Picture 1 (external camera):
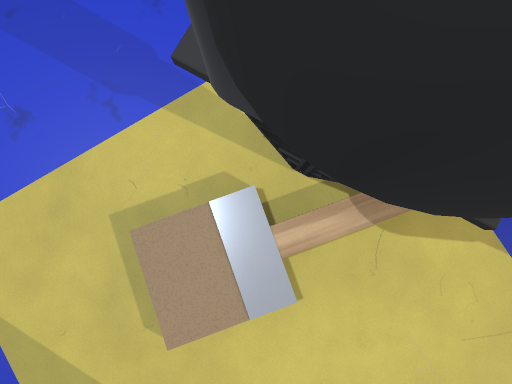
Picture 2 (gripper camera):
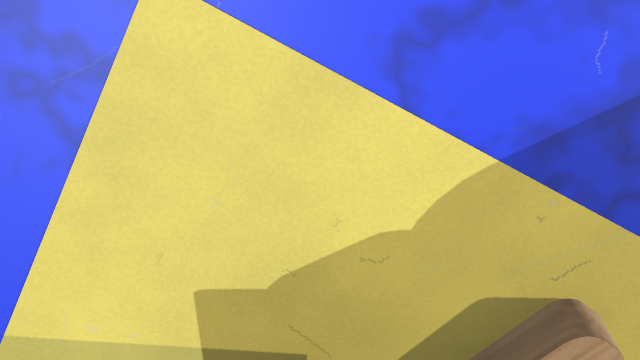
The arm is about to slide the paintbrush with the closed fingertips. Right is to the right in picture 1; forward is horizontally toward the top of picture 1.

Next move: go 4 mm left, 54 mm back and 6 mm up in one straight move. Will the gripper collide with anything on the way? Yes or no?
Yes
